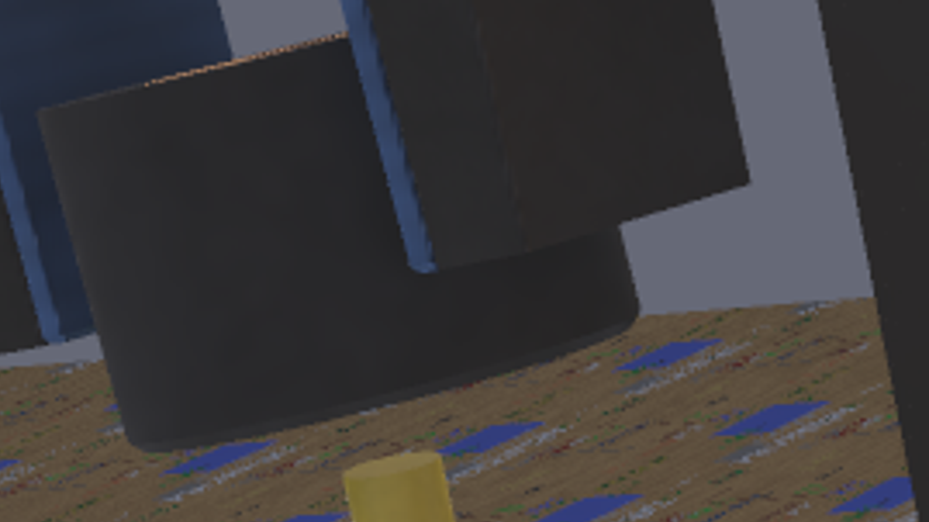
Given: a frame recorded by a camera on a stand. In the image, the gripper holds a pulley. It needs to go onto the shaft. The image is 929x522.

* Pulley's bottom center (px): (388, 387)
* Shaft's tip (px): (391, 464)
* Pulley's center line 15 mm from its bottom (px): (323, 146)
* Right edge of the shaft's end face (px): (440, 454)
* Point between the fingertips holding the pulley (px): (349, 274)
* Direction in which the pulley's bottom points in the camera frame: [0.24, 0.96, 0.17]
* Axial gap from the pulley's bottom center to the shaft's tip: 4.8 mm
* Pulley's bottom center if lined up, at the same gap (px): (374, 387)
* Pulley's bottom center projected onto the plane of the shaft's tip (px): (405, 464)
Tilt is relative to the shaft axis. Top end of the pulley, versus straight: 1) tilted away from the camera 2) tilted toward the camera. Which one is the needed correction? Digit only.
2
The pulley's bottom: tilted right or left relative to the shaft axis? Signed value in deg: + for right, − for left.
+3
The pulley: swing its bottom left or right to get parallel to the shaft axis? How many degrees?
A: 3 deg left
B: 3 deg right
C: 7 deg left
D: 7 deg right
A
